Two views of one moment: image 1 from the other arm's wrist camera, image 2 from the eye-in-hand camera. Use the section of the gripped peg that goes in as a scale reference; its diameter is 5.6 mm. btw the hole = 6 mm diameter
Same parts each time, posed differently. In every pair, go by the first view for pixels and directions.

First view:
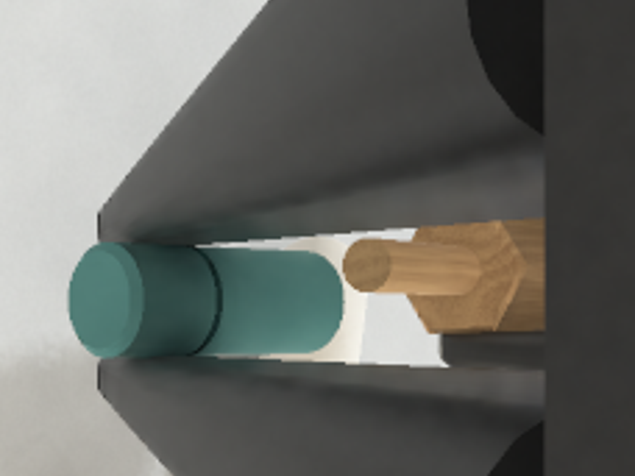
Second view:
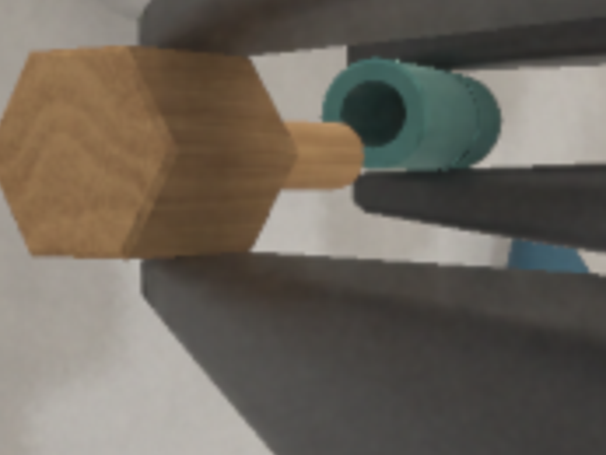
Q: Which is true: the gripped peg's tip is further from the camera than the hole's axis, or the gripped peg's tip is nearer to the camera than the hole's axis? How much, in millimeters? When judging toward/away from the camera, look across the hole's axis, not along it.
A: 0.6 mm further
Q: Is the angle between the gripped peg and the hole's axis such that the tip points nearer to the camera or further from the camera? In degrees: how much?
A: 8.3° nearer
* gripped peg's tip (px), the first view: (366, 265)
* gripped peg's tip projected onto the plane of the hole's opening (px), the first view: (303, 262)
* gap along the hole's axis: 9.4 mm

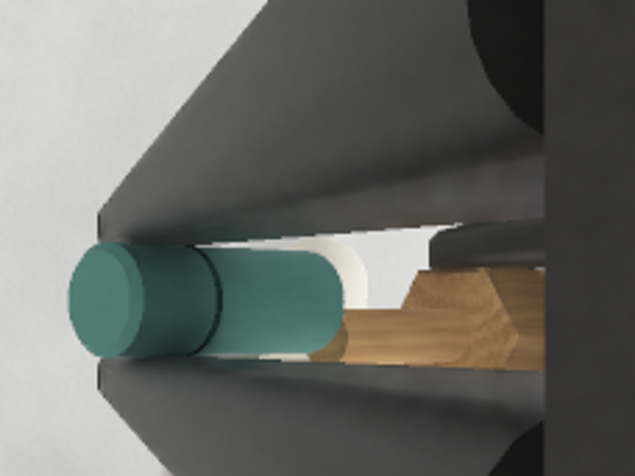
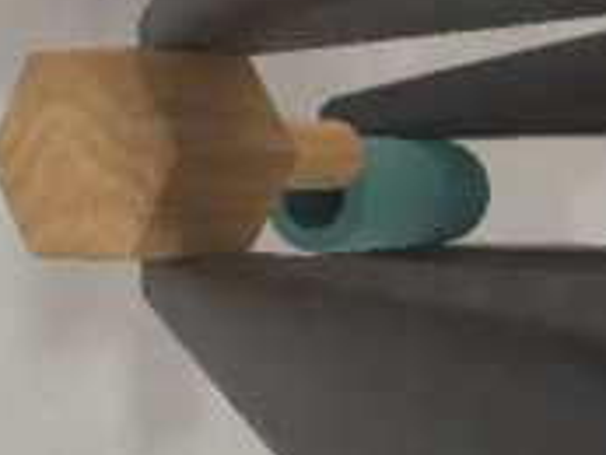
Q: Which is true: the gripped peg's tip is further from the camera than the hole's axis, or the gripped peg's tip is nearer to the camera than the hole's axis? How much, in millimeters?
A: 2.0 mm nearer
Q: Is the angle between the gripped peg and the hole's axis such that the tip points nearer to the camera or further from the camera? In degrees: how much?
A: 0.0°
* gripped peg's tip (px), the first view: (324, 337)
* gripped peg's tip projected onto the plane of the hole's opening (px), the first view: (323, 337)
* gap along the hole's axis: 0.2 mm
